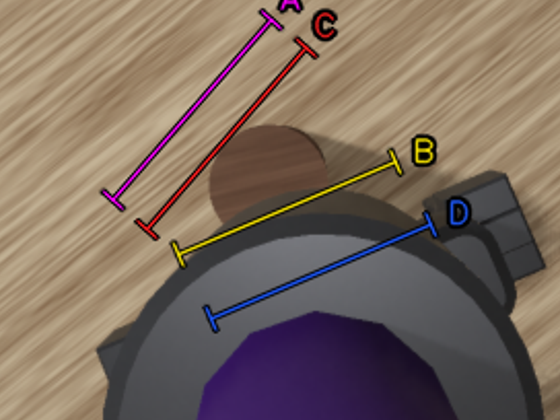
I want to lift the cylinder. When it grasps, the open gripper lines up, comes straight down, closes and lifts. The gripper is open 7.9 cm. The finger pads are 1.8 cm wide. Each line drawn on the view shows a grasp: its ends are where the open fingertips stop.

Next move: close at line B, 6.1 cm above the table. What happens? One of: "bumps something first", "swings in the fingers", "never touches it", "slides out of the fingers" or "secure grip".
secure grip
